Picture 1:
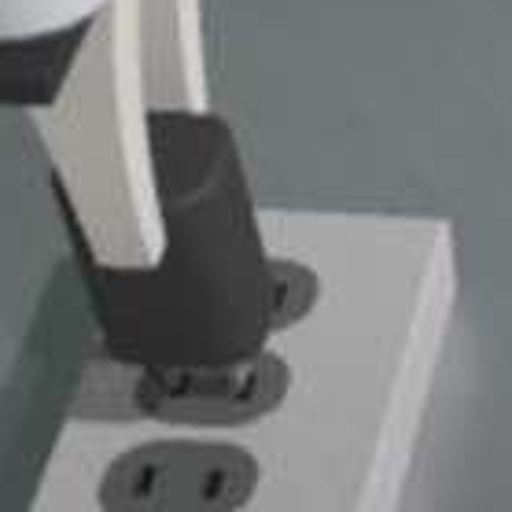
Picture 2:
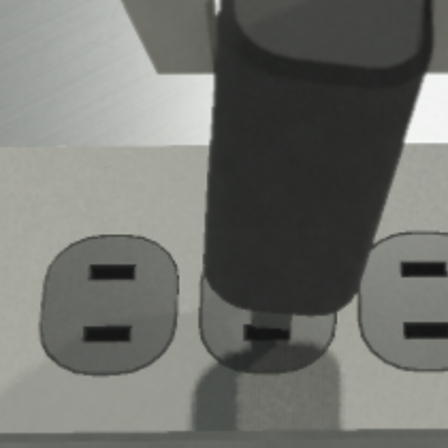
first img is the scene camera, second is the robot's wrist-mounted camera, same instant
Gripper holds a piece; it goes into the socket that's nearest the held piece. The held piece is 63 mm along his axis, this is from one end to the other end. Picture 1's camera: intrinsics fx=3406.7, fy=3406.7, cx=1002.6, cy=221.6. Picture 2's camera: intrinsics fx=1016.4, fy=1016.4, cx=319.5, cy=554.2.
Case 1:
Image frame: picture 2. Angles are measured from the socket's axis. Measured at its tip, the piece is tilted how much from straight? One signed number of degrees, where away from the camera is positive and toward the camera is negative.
+3°
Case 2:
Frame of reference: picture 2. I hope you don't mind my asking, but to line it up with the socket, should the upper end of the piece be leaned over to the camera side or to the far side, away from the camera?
Far side
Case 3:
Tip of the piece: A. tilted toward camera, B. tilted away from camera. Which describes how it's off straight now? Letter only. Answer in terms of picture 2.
B
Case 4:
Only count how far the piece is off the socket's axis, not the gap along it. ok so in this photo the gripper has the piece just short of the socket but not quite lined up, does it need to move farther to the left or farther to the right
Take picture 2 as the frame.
farther to the left
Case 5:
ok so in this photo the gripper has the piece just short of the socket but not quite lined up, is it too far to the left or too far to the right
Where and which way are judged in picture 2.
too far to the right
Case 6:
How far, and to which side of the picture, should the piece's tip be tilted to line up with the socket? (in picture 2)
8° to the right
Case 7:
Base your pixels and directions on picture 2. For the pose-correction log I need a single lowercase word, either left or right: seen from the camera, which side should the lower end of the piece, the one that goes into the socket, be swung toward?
right
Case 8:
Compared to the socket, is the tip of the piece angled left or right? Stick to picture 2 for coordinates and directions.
Left.
